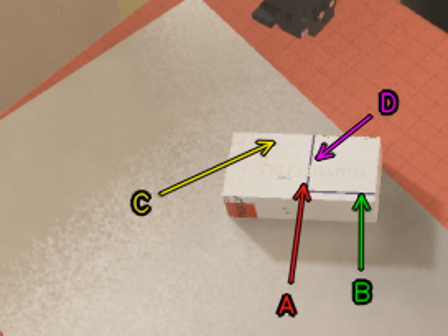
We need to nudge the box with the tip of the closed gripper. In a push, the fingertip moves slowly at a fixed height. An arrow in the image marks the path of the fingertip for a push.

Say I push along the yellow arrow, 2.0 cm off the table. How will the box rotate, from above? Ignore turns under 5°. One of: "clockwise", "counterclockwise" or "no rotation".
clockwise
